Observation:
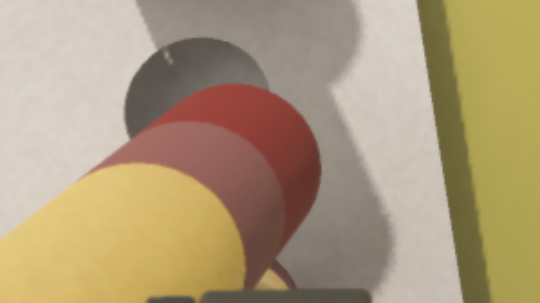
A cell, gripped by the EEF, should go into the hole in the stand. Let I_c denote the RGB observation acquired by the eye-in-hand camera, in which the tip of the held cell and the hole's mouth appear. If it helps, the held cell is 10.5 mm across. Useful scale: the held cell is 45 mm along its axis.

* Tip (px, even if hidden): [236, 167]
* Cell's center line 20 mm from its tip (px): [128, 277]
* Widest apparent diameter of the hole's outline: 150 px
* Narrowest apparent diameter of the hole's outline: 140 px
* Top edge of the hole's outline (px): [201, 37]
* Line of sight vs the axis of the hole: 2.7°
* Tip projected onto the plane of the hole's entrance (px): [244, 145]
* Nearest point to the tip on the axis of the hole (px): [176, 118]
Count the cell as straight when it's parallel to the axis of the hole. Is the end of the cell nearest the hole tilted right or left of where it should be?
right
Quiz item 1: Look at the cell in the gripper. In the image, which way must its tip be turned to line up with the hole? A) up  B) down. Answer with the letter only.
B
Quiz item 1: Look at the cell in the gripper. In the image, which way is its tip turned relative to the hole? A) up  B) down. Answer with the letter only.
A
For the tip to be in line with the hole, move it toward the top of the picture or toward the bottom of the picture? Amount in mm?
Up, 2.9 mm
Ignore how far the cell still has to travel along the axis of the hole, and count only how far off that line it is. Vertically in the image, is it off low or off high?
Low
